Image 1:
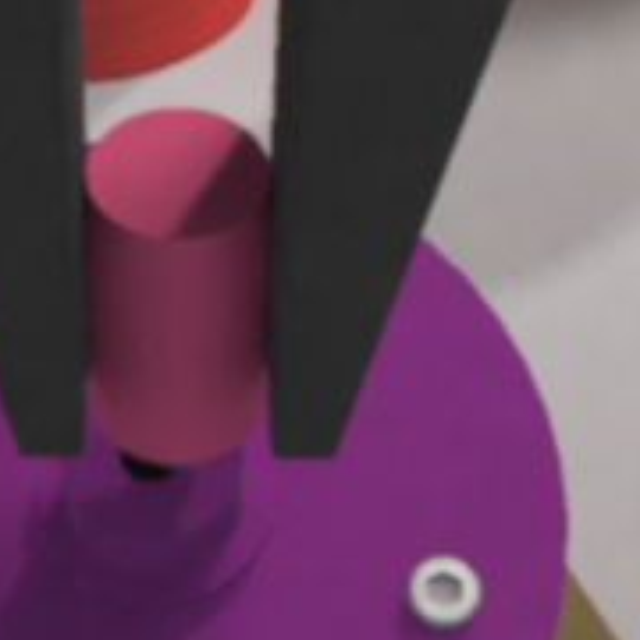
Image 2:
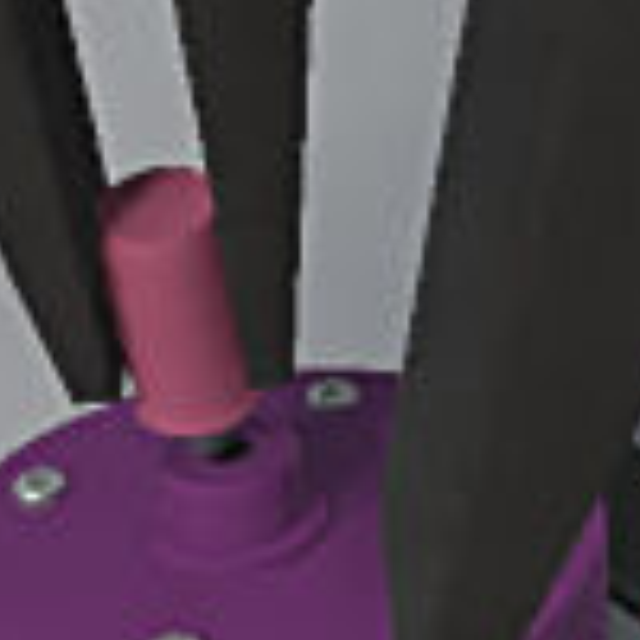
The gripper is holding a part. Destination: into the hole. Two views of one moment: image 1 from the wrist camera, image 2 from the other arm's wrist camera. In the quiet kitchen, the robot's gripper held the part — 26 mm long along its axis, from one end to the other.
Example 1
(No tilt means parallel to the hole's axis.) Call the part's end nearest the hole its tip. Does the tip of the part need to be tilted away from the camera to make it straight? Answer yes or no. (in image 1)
yes
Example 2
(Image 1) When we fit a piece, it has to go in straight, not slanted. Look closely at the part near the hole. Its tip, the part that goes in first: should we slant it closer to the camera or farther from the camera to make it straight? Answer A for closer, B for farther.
B
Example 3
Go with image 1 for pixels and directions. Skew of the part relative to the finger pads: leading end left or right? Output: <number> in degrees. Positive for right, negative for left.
0
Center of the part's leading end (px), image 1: (177, 444)
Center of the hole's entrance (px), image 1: (151, 453)
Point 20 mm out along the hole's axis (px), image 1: (133, 312)
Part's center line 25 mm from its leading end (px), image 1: (178, 182)
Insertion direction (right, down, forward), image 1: [0.04, 0.48, 0.88]
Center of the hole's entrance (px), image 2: (229, 450)
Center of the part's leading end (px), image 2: (208, 440)
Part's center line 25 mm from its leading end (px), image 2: (159, 212)
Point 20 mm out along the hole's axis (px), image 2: (205, 244)
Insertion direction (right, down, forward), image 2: [0.15, 0.85, 0.50]
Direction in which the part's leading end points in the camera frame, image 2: [0.21, 0.72, 0.66]
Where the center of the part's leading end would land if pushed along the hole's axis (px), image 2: (209, 452)
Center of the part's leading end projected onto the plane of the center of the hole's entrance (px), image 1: (178, 451)
